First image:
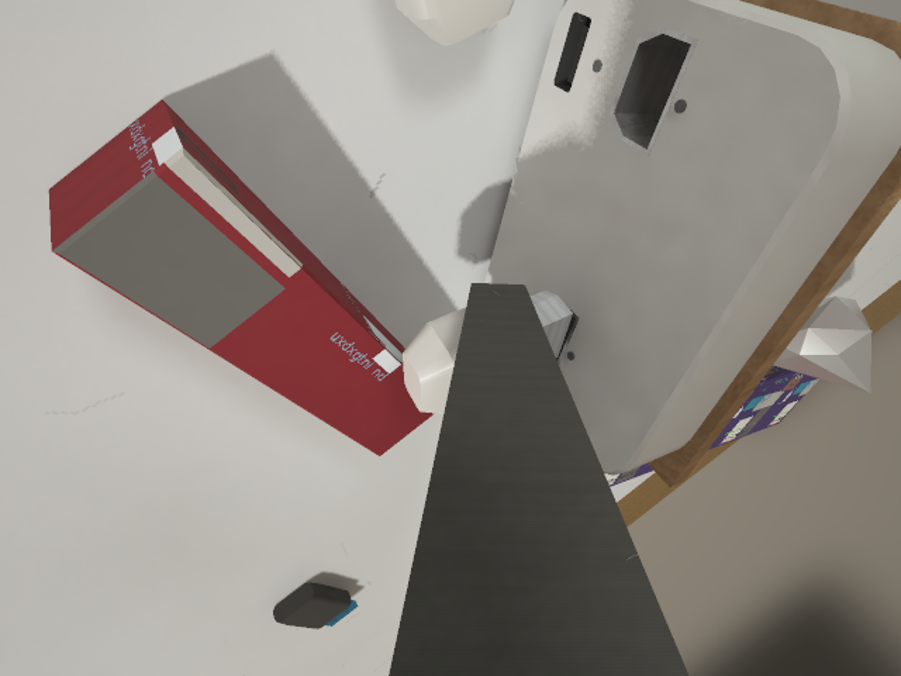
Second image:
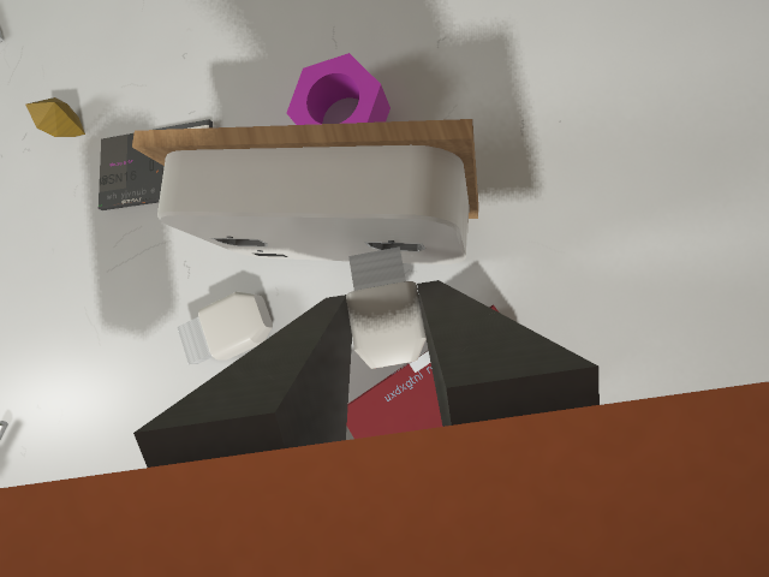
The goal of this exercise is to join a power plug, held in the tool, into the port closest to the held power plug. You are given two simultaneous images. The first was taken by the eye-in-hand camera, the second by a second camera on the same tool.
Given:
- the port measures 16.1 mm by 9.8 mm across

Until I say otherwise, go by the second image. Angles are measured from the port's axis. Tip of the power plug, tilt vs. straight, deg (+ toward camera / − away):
-3°
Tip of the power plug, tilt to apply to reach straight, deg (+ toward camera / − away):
3°
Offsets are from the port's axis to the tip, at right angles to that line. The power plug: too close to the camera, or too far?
Too close
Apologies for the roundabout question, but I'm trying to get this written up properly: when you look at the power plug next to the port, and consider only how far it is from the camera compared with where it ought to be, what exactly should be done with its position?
Move it farther from the camera
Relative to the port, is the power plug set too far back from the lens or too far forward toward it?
Too far forward toward the lens, 0.6 mm.
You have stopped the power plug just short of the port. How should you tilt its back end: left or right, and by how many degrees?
Left, 14°
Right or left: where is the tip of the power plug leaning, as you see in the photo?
left
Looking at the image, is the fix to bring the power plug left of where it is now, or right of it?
The fix is to bring it right.
